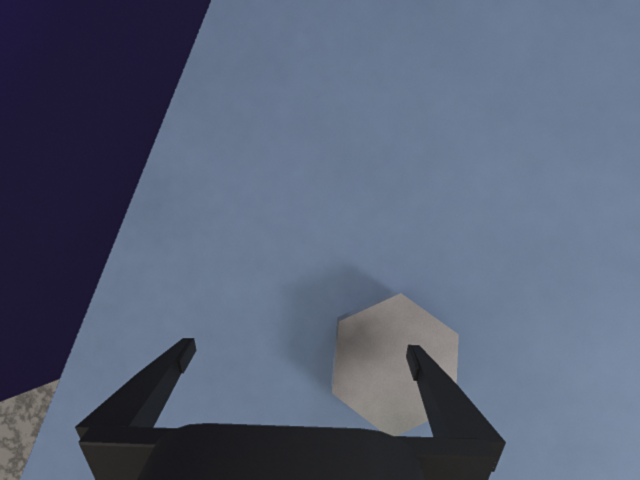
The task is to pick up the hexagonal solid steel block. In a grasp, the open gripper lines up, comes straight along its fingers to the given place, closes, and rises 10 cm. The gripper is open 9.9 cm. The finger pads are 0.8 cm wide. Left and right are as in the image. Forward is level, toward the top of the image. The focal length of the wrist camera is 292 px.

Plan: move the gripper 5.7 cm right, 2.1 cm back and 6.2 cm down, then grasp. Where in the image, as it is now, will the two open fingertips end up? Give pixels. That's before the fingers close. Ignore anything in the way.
[319, 356] and [467, 361]

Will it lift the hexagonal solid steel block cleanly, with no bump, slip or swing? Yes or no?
Yes

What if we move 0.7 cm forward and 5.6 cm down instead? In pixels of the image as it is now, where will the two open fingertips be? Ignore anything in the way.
[232, 313] and [382, 318]

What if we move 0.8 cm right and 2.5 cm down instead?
[228, 333] and [407, 339]

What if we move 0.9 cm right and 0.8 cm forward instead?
[215, 325] and [424, 332]
